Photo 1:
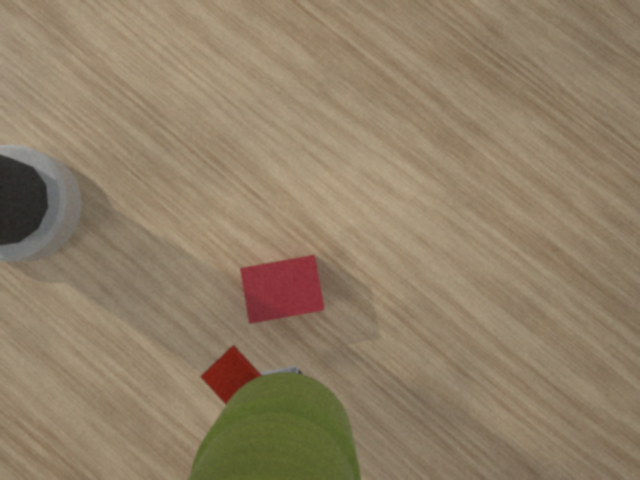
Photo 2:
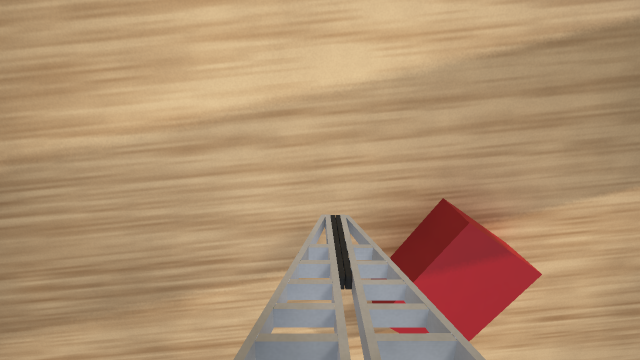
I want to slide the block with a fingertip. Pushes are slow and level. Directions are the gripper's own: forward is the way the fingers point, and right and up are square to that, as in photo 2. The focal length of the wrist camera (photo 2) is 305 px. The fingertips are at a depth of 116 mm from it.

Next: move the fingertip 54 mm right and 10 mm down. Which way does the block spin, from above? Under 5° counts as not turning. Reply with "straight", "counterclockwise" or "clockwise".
clockwise
